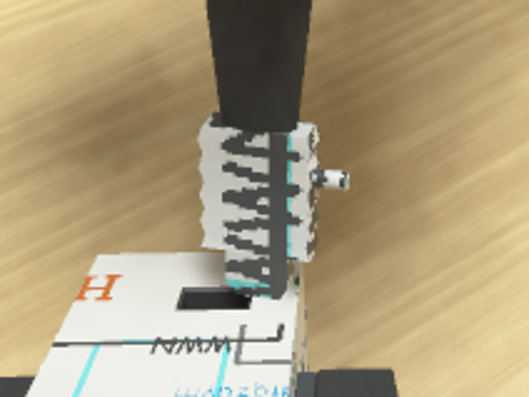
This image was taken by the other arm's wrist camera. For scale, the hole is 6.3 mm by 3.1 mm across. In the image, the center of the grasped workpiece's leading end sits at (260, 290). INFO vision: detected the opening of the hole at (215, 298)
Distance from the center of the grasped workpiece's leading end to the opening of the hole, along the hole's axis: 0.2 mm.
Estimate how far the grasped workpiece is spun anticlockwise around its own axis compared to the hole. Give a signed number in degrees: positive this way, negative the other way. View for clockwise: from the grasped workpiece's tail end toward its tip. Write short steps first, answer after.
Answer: Across its tip, its midline runs from (239, 287) to (282, 294)
Matched to the hole, that would run from (238, 290) to (283, 291)
So it's rolled about 12° clockwise
Final answer: -12
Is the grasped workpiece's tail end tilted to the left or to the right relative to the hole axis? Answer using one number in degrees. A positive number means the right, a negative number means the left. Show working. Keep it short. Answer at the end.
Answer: Tip at (260, 290)
20 mm back along its center line: (259, 98)
If it were straight, that would be at (249, 95)
The difference has a component of 9.4 px to the right
At about 11.46 px/mm, that's 9.4 / 11.46 = 0.8 mm
Its tail end leans asin(0.8 / 20) = 2° that way, so its tip points to the left
Final answer: 2
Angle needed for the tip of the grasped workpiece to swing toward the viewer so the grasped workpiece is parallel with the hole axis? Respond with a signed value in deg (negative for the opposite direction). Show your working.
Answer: If it were straight, the grasped workpiece would be seen about 57° from end-on
It's seen about 55° from end-on
Its tail end leans 57 - 55 = 2° toward the viewer, so its tip points away from the viewer
Final answer: 2
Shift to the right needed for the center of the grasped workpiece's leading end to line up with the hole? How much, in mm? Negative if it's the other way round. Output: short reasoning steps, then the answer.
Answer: Tip at (260, 290), hole at (215, 298)
Gap along the axis ≈ 0.2 mm
Pushed straight in, it lands at (261, 292)
Its miss has a component of 45.8 px to the right
Scale that way ≈ 10.67 px/mm
Offset = 45.8 / 10.67 = 4.3 mm
Final answer: -4.3
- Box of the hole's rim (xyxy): [179, 287, 250, 308]
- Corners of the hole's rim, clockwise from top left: (185, 289), (250, 287), (247, 307), (179, 308)
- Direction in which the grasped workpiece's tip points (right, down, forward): [-0.03, 0.94, 0.35]
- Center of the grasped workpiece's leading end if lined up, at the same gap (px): (215, 295)
